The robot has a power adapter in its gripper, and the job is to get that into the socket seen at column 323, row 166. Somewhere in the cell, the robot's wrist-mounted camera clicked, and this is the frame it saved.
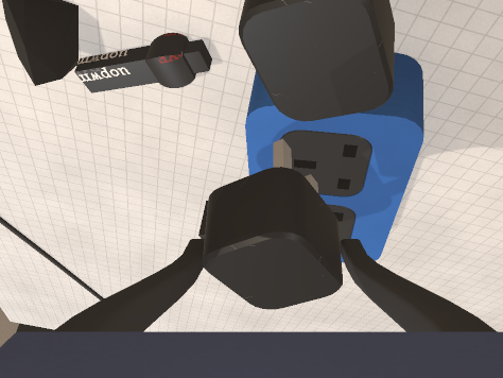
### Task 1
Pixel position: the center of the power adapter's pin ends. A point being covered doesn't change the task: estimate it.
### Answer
(274, 171)
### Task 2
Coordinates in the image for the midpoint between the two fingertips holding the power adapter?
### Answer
(274, 245)
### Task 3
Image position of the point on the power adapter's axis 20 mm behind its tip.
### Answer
(274, 212)
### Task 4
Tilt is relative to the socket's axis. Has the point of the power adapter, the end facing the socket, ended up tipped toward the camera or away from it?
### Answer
Away from it
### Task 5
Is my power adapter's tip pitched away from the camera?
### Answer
Yes.
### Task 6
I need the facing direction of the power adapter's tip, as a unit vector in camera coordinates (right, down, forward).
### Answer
[0.00, -0.83, 0.56]
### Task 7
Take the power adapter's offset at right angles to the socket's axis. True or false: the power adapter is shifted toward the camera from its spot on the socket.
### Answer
True
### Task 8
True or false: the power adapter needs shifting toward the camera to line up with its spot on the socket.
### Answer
False
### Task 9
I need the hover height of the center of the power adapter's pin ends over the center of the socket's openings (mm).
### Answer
10.8
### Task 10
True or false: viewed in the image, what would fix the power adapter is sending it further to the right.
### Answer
True
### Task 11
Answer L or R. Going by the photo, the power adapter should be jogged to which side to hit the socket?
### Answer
R
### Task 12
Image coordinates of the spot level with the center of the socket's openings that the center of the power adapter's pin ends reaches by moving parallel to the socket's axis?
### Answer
(278, 149)
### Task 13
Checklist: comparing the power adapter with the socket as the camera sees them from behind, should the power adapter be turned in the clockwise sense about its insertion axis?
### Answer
Yes
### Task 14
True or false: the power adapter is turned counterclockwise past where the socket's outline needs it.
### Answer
True
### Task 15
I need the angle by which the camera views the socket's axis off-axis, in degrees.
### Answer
53
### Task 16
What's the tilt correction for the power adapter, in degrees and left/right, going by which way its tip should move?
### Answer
7° right
